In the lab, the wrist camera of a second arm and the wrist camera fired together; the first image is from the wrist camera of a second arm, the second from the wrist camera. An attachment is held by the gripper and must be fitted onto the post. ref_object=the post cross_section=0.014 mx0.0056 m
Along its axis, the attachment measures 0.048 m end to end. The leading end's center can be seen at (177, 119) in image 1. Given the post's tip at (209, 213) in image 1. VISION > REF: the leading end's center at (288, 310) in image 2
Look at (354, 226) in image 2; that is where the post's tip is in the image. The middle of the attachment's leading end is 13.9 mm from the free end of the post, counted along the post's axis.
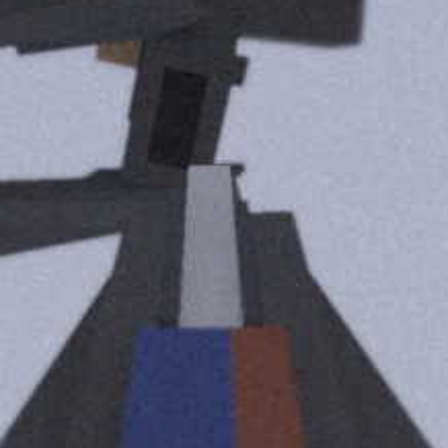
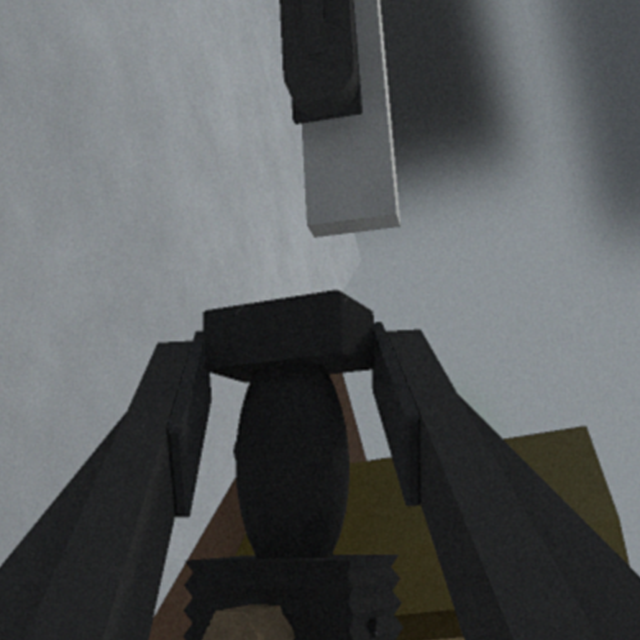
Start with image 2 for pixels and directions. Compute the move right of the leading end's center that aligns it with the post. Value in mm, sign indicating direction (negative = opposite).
11
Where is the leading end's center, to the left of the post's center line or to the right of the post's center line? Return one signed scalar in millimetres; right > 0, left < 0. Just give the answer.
-11
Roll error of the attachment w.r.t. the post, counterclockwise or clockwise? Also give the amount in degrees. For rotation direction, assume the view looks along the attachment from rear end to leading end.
counterclockwise, 13°
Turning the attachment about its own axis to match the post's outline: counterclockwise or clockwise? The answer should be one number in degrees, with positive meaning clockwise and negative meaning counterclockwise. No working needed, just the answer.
13
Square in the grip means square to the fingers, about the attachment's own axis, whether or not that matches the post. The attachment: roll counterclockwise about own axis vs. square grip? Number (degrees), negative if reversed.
26
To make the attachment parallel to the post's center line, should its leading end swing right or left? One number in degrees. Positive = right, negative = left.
-1
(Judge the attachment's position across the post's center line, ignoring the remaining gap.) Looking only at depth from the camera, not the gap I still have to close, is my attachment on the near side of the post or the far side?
It's on the near side.
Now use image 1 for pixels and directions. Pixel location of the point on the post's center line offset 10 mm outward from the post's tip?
(209, 190)
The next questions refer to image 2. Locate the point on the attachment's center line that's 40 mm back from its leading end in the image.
(294, 601)
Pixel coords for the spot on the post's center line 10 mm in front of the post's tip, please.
(358, 286)
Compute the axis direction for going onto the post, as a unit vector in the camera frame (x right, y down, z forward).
[-0.04, -0.95, 0.32]
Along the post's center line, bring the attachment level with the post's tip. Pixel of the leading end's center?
(284, 223)
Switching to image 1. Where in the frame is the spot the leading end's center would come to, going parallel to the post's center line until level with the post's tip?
(174, 144)
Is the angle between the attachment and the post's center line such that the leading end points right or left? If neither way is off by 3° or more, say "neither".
neither
